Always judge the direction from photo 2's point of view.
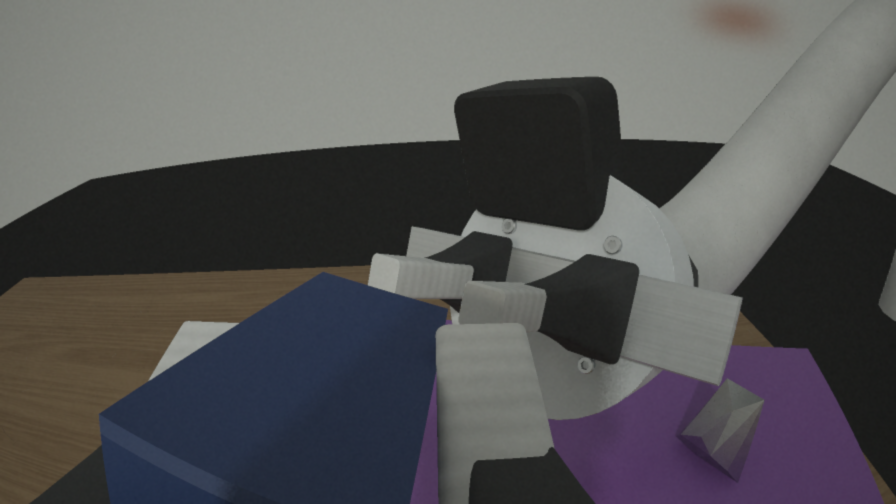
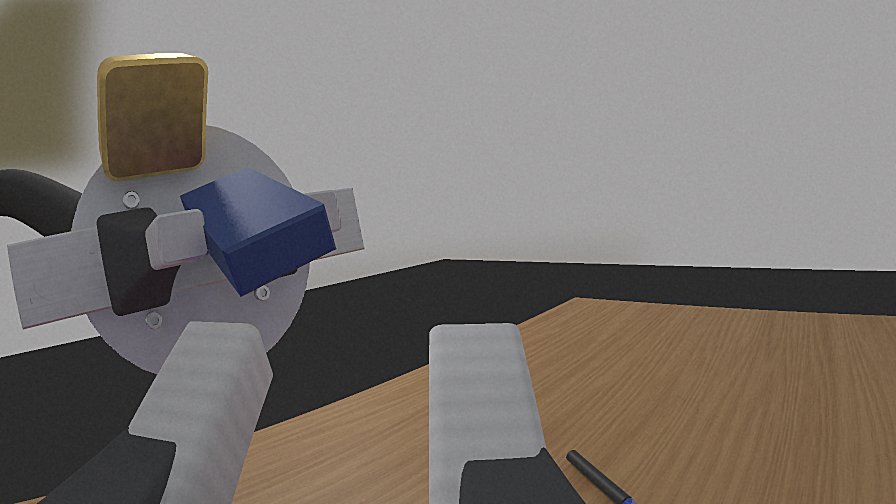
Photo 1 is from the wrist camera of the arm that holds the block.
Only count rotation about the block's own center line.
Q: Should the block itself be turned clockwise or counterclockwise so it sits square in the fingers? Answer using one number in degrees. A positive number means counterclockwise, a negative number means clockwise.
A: -16
